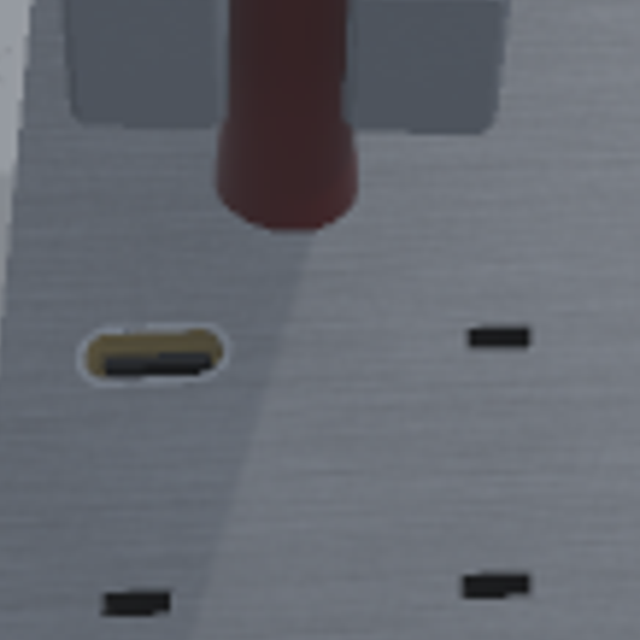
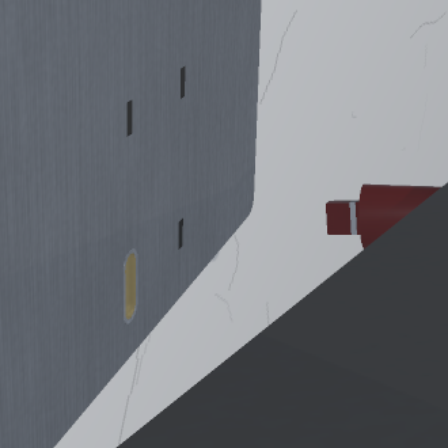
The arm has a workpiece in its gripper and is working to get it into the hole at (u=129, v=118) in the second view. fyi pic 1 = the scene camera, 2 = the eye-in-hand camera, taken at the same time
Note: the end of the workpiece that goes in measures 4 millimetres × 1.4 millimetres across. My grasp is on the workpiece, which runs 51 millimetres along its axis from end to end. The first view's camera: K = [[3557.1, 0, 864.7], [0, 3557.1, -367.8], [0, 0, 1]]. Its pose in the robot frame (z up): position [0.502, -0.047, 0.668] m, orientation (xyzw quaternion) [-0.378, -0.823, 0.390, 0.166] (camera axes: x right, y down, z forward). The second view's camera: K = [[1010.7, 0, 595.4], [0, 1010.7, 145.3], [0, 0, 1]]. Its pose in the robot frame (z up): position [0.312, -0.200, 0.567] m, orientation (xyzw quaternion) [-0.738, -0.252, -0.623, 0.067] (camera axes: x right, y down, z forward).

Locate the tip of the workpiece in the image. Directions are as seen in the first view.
(285, 215)

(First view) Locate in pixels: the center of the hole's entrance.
(498, 337)

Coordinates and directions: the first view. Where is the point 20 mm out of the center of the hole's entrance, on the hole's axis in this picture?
(467, 204)

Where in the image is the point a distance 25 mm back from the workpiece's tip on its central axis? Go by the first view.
(291, 13)

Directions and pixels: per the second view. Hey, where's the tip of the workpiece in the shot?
(327, 217)

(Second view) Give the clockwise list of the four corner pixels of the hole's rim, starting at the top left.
(126, 102), (132, 99), (132, 133), (126, 137)

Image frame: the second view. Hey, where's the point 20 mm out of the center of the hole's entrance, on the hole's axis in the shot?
(300, 140)

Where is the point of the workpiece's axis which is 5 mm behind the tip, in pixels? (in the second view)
(368, 217)

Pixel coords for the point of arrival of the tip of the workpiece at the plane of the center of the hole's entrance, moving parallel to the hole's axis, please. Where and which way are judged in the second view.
(136, 193)

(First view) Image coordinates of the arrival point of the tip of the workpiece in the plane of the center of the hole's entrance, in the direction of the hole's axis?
(337, 371)

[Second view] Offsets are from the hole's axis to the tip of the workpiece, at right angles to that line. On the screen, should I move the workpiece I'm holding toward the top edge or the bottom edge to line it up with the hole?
top

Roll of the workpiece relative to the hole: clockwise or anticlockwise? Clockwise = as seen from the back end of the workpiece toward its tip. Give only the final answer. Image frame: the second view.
clockwise

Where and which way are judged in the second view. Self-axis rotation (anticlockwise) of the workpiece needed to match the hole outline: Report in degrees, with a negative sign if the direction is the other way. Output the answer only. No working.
+9.4

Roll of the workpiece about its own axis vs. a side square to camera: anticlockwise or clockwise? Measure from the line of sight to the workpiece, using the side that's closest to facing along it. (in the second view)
anticlockwise

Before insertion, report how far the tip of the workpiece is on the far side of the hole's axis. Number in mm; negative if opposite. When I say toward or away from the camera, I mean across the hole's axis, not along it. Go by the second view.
+5.5
